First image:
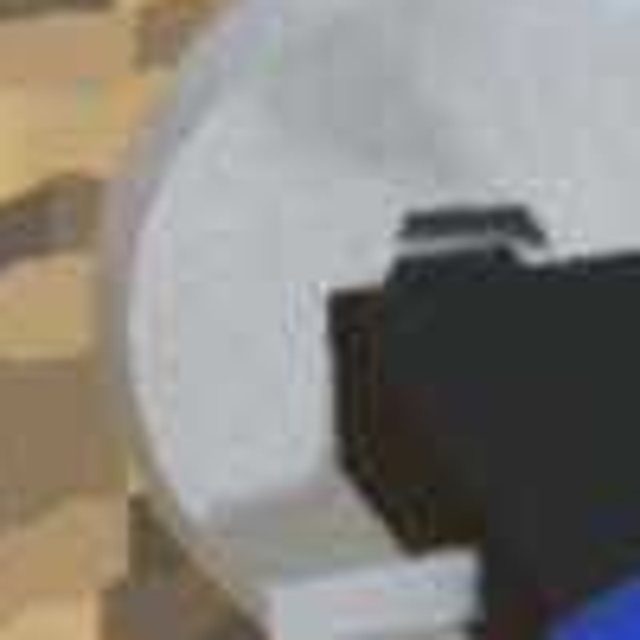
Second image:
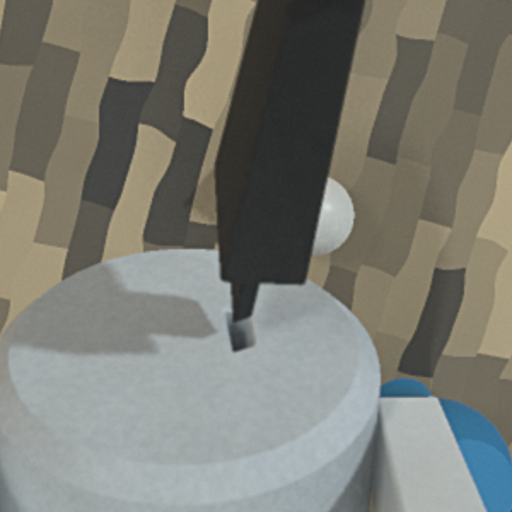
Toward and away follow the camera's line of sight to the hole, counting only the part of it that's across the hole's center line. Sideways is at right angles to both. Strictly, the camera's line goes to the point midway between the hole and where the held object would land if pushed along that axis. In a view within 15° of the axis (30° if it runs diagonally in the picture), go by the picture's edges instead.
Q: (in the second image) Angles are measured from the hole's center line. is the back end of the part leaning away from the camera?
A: no
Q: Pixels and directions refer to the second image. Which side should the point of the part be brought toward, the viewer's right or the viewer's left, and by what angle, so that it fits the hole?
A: The viewer's right, 7.2°
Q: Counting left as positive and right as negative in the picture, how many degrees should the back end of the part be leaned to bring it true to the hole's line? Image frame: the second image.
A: 7.2°
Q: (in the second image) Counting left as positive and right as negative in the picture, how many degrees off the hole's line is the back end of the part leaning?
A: -7.2°
